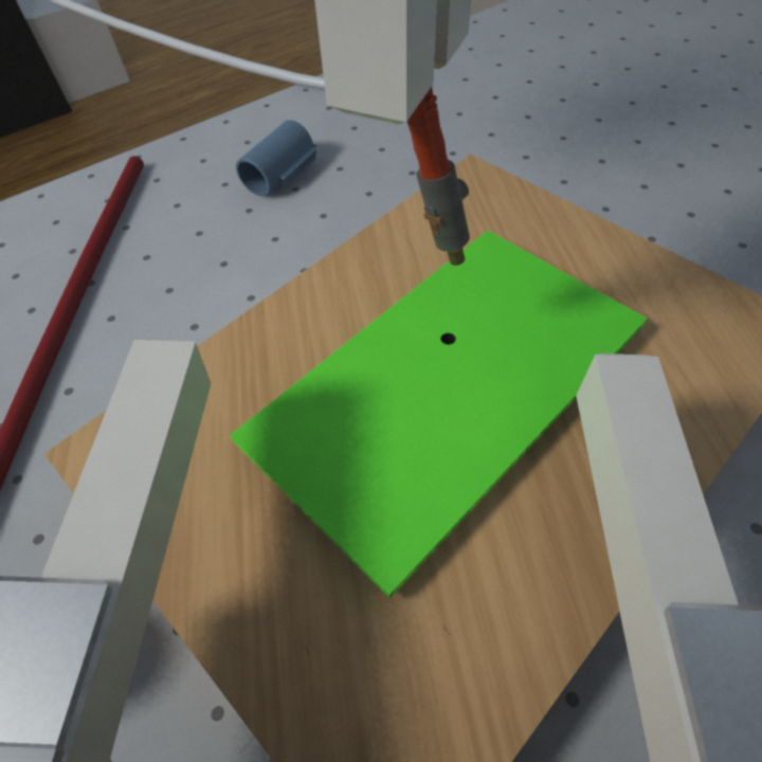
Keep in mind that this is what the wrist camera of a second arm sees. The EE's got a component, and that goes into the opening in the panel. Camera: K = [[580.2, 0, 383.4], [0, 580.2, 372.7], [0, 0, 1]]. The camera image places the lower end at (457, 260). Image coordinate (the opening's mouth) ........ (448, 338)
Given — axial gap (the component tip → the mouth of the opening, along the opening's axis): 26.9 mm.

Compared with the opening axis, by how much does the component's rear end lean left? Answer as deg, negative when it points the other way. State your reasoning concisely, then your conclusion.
Lower end at (457, 260)
30 mm back along its center line: (428, 141)
If it were straight, that would be at (465, 141)
The difference has a component of 37.6 px left
At about 5.3 px/mm, that's 37.6 / 5.3 = 7.1 mm
Its rear end leans asin(7.1 / 30) = 14° that way, so its lower end points right
=> 14
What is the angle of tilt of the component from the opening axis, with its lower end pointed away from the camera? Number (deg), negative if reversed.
-3
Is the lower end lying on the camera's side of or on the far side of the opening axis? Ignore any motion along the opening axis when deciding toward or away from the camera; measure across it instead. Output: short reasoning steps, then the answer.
Lower end at (457, 260), opening at (448, 338)
Gap along the axis ≈ 26.9 mm
Pushed straight in, it lands at (452, 335)
Its miss has a component of 3.4 px away from the camera
Scale that way ≈ 2.9 px/mm
Offset = 3.4 / 2.9 = 1.2 mm
=> Far side
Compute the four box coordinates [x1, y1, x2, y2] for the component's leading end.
[449, 255, 465, 266]
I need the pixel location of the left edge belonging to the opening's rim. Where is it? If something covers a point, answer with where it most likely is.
(440, 338)
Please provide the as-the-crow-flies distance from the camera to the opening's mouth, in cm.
15.5 cm
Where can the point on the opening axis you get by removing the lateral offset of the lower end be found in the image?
(452, 264)
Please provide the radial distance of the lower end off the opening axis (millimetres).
1.6 mm
